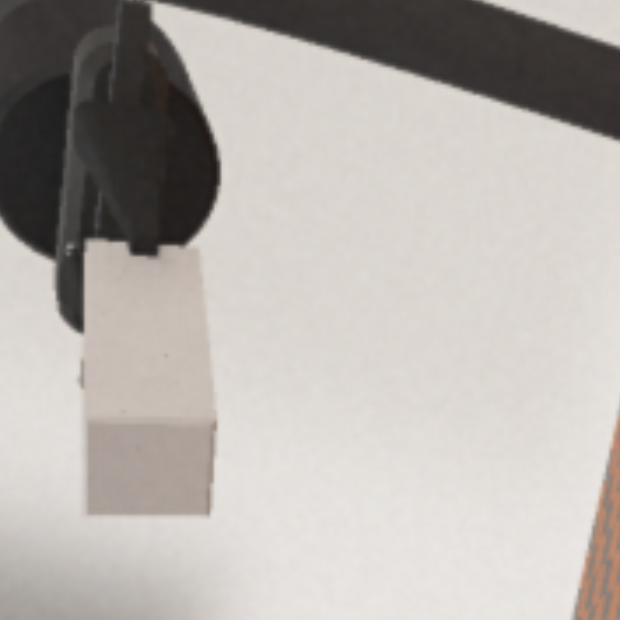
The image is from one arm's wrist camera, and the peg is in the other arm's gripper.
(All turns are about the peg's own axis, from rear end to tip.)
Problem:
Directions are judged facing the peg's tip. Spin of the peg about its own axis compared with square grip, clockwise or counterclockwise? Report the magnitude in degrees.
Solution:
Counterclockwise, 5°
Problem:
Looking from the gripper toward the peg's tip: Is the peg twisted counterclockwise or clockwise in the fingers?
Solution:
Clockwise
